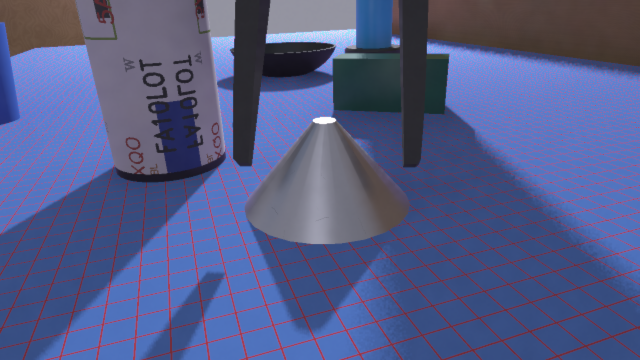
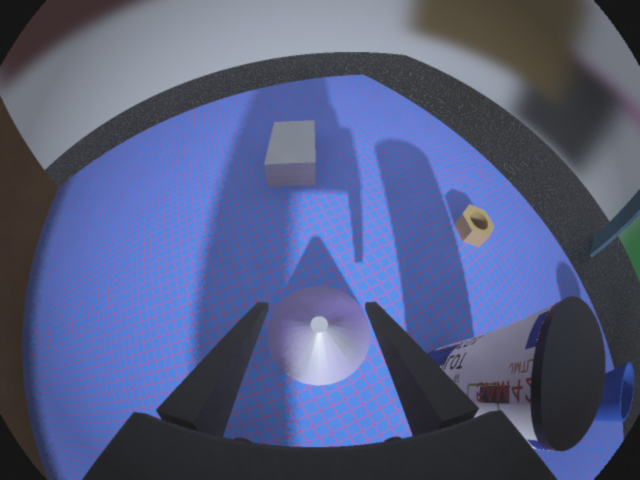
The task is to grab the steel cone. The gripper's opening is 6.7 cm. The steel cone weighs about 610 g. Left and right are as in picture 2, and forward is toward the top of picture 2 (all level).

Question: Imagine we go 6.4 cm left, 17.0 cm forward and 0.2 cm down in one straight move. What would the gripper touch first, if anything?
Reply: The plastic block
